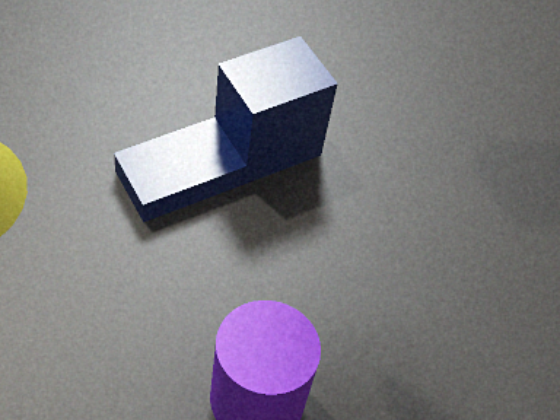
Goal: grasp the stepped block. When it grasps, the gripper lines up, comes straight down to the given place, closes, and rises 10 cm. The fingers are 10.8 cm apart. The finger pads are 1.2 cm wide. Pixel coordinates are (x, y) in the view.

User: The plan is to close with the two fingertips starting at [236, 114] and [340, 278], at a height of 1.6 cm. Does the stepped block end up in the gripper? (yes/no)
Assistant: no
